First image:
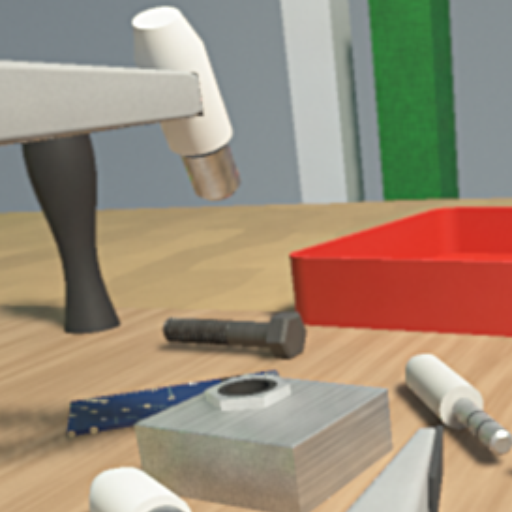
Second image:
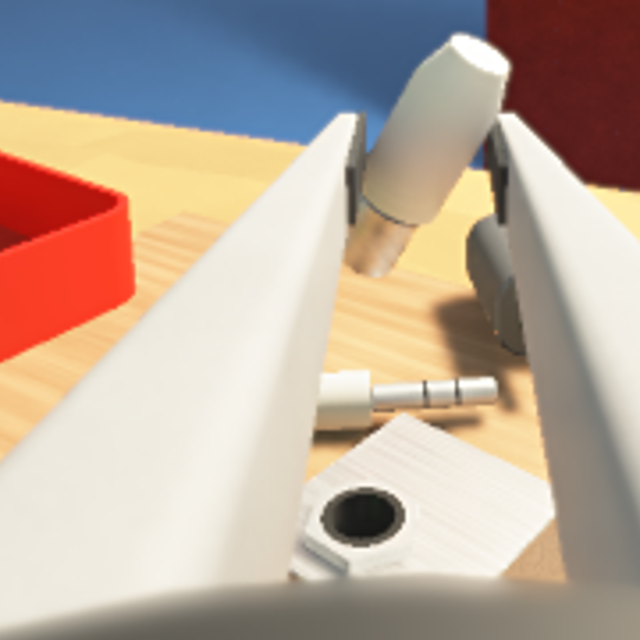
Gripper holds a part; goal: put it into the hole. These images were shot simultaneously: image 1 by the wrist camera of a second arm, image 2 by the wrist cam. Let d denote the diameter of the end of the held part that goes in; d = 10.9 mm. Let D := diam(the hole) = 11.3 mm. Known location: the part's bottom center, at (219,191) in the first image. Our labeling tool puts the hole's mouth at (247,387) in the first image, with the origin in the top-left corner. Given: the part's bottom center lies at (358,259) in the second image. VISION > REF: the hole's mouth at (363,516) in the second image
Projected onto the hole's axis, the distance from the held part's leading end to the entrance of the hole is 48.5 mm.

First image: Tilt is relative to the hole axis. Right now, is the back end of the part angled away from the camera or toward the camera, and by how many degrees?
Toward the camera, 27 degrees

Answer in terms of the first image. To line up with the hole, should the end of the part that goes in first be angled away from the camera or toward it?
toward

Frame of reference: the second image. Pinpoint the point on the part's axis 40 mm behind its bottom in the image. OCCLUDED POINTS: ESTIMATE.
(477,58)

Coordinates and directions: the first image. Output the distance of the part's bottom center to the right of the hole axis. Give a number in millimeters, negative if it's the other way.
-0.2

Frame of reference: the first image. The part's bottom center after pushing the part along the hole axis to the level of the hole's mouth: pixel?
(247,387)

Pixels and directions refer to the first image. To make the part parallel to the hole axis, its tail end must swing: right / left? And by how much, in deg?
Right, 11°

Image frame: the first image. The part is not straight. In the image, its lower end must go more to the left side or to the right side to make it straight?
left

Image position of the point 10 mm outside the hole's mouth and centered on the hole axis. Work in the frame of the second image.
(362,466)

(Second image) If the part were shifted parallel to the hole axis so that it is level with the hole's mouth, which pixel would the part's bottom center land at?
(363,516)

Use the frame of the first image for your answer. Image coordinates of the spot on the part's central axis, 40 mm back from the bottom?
(157,21)

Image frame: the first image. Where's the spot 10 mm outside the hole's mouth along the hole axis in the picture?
(242,349)
